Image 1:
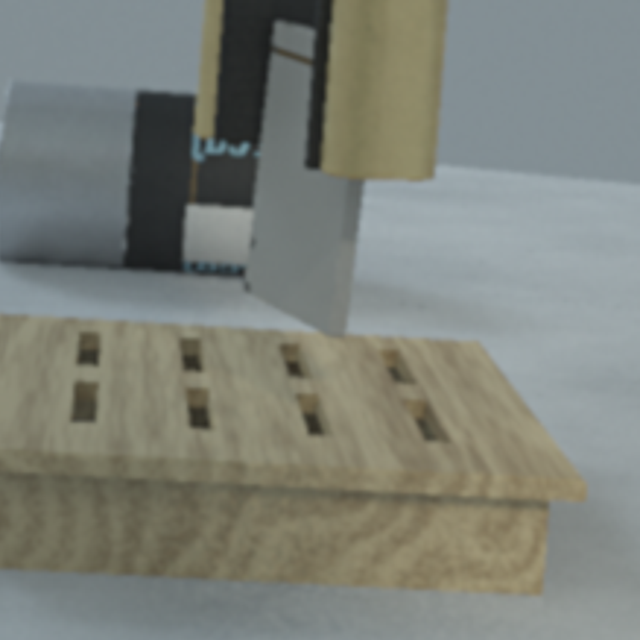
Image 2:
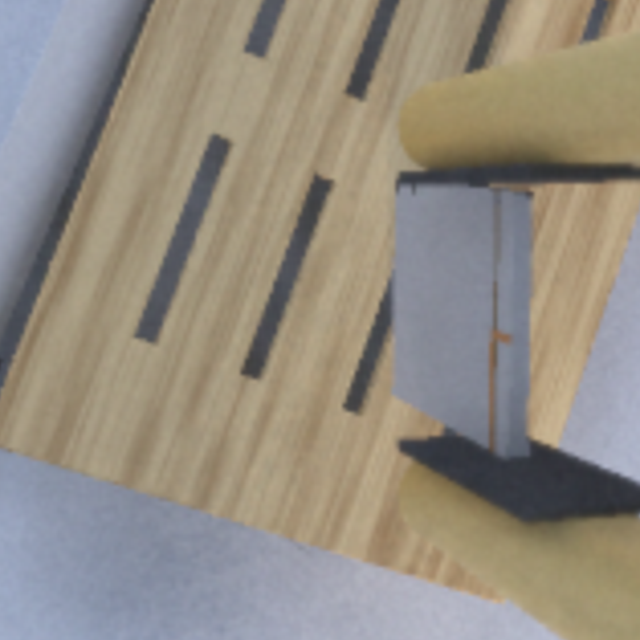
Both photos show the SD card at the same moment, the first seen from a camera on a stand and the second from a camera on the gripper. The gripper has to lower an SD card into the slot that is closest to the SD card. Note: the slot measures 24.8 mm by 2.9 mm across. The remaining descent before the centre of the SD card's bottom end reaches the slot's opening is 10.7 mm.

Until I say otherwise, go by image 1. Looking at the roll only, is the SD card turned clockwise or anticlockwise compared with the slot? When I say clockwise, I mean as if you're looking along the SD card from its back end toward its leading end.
anticlockwise
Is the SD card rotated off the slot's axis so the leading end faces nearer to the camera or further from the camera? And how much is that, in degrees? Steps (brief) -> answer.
If it were straight, the SD card would be seen about 81° from end-on
It's seen about 79° from end-on
Its back end leans 81 - 79 = 2° nearer to the camera, so its leading end points further from the camera
=> 2 deg further
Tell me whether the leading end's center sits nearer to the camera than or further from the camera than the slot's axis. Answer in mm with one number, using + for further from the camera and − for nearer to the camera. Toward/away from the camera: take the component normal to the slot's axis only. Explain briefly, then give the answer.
Image 1: leading end at (293, 314), slot at (313, 413)
Image 2: leading end at (402, 287), slot at (388, 314)
Let g be the gap along the axis, d the offset away from image 1's camera, and s the offset to the right in image 1
s ≈ -3.2 mm
In image 1 it looks 11.0 mm out along the axis: 0.98 g + 0.19 d = 11.0
In image 2 it looks -3.3 mm across the axis (down is positive): -0.98 d + 0.17 s = -3.3
Solving: g = 10.7 mm, d = 2.8 mm
=> 2.8
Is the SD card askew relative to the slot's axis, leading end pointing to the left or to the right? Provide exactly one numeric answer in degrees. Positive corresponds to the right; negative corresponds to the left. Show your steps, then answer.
Leading end at (293, 314)
10 mm back along its center line: (303, 227)
If it were straight, that would be at (299, 226)
The difference has a component of 4.1 px to the right
At about 8.79 px/mm, that's 4.1 / 8.79 = 0.5 mm
Its back end leans asin(0.5 / 10) = 3° that way, so its leading end points to the left
=> -3
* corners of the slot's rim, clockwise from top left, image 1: (294, 392), (318, 394), (334, 436), (308, 435)
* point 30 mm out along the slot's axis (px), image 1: (333, 149)
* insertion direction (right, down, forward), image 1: [-0.08, 1.00, 0.05]
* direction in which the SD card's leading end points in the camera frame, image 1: [-0.12, 0.99, 0.08]
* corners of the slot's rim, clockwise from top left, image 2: (412, 212), (434, 220), (363, 417), (341, 409)
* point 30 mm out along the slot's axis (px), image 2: (478, 337)
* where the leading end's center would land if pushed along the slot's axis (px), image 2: (374, 281)
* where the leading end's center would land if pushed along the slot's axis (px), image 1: (286, 407)
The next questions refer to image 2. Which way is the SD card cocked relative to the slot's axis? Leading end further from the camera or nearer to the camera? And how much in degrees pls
2 deg nearer
